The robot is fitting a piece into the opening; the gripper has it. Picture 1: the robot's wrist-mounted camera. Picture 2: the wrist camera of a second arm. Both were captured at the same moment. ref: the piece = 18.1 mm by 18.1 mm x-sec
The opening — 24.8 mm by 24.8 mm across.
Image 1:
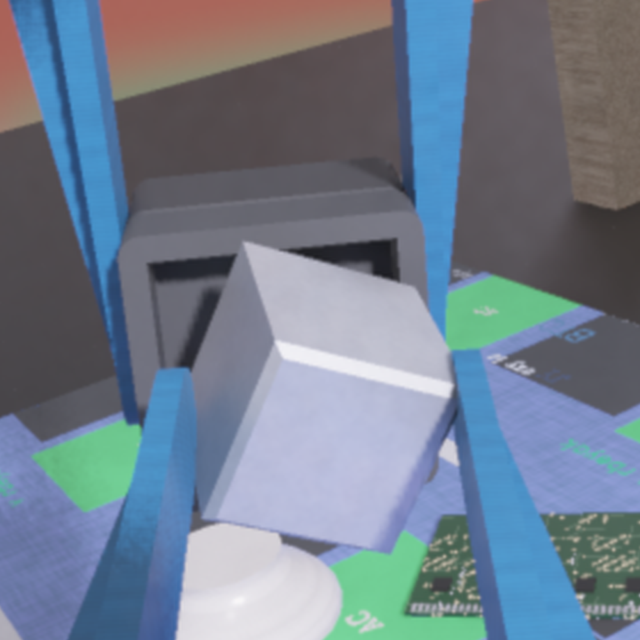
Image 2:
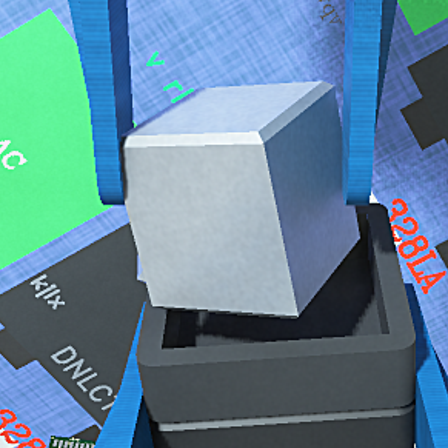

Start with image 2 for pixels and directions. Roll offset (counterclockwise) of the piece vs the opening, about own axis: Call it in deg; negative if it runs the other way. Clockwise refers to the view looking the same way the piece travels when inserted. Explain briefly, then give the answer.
Across its leading end, its midline runs from (200, 274) to (325, 280)
Matched to the opening, that would run from (191, 289) to (330, 266)
So it's rolled about 25° clockwise
Answer: -25
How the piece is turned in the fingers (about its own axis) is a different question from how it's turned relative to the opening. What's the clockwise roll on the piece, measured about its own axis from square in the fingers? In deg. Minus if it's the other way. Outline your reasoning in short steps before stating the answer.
Across its leading end, its midline runs from (200, 274) to (325, 280)
Square in the fingers, that would run from (191, 289) to (330, 265)
So it's rolled about 26° clockwise
Answer: 26
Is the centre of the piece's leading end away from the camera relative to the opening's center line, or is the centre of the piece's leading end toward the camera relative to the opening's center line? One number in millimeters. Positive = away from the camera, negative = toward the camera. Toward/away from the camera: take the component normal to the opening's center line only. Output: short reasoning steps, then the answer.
Image 2: leading end at (261, 277), opening at (274, 274)
Image 1: leading end at (295, 339), opening at (284, 366)
Let g be the gap along the axis, d the offset away from image 2's camera, and s the offset to the right in image 2
s ≈ -1.6 mm
In image 2 it looks -0.2 mm out along the axis: 0.81 g + 0.58 d + 0.01 s = -0.2
In image 1 it looks -2.5 mm out along the axis: 0.38 g + 0.92 d + 0.03 s = -2.5
Solving: g = 2.4 mm, d = -3.7 mm
Answer: -3.7
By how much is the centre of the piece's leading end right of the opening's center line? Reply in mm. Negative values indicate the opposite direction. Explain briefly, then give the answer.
Leading end at (261, 277), opening at (274, 274)
Gap along the axis ≈ 2.3 mm
Pushed straight in, it lands at (262, 293)
Its miss has a component of 13.5 px left
Scale that way ≈ 8.46 px/mm
Offset = 13.5 / 8.46 = 1.6 mm
Answer: -1.6
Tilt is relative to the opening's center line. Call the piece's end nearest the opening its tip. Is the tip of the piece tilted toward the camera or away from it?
toward
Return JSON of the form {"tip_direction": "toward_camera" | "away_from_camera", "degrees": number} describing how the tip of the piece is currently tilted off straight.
{"tip_direction": "toward_camera", "degrees": 10}
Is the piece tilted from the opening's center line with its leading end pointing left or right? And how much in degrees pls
6° right
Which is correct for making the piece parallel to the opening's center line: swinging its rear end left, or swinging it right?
Right
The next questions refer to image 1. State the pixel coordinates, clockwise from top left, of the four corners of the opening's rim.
(146, 262), (397, 237), (412, 463), (175, 490)
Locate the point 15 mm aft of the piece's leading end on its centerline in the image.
(325, 423)
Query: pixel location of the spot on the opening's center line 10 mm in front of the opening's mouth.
(288, 407)
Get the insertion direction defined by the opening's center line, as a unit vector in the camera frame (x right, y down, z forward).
[-0.09, -0.28, 0.96]
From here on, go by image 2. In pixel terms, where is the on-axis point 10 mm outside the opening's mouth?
(267, 203)
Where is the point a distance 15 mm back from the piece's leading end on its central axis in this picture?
(234, 156)
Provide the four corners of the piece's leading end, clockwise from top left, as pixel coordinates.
(164, 309), (232, 244), (351, 247), (295, 318)
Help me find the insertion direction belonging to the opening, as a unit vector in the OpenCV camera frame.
[0.07, 0.86, 0.50]
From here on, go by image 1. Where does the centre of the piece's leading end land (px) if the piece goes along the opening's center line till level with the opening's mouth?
(294, 331)
